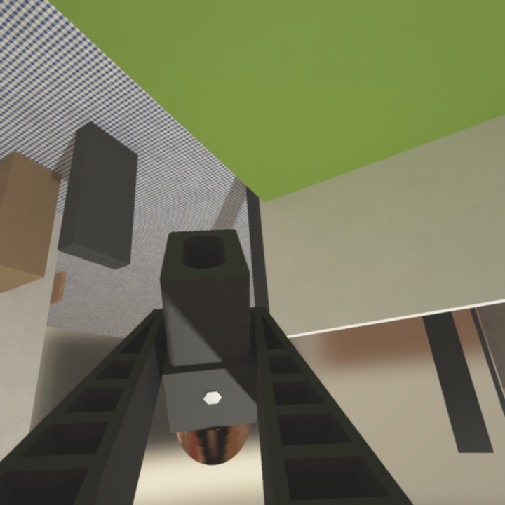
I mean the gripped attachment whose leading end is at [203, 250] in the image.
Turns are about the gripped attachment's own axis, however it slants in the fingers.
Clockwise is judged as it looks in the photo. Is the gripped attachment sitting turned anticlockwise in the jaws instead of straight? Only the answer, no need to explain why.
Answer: Yes
